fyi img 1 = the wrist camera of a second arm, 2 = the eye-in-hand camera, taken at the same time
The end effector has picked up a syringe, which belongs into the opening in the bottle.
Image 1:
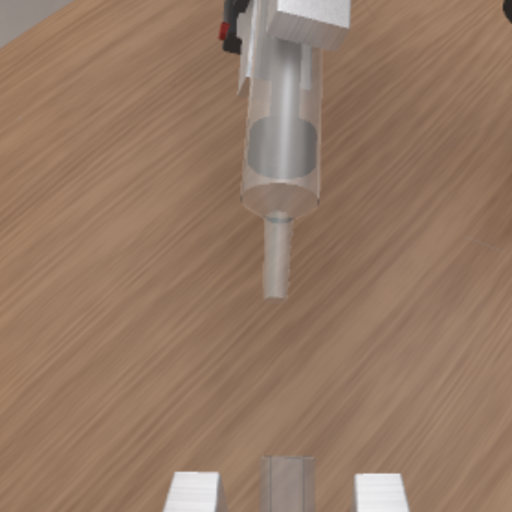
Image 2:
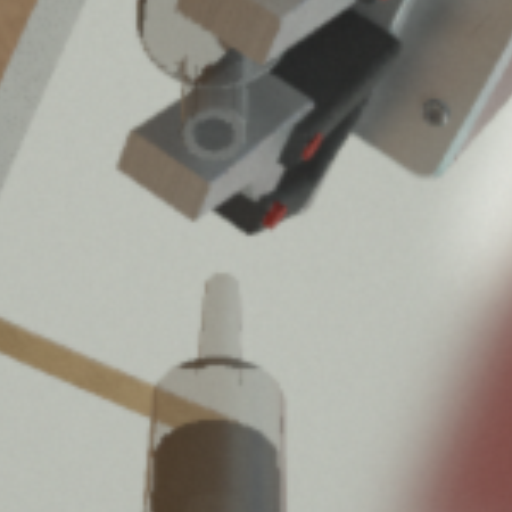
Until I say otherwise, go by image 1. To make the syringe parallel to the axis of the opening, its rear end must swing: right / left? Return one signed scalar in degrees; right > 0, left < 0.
-1
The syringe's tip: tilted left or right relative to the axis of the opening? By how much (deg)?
Left, 1 degree
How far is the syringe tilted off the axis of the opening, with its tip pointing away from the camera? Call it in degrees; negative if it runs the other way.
-2
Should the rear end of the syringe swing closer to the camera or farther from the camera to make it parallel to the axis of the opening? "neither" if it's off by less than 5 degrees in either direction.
neither
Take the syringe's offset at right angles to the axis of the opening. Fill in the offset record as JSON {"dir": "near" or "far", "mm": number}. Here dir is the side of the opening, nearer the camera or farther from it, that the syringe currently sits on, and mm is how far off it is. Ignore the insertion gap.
{"dir": "near", "mm": 1.6}
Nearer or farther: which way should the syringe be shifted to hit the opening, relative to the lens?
Farther
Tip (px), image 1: (275, 300)
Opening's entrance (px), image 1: (287, 456)
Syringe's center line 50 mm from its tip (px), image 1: (288, 50)
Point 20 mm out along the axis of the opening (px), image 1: (288, 329)
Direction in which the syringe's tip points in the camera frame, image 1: [-0.02, 0.92, -0.38]
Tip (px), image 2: (222, 286)
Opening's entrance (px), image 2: (213, 134)
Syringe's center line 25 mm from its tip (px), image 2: (216, 461)
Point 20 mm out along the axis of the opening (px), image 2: (213, 242)
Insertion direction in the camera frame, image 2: [-0.01, -0.64, 0.76]
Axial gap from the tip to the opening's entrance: 24.3 mm
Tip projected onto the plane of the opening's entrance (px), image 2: (221, 151)
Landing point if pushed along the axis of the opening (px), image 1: (273, 456)
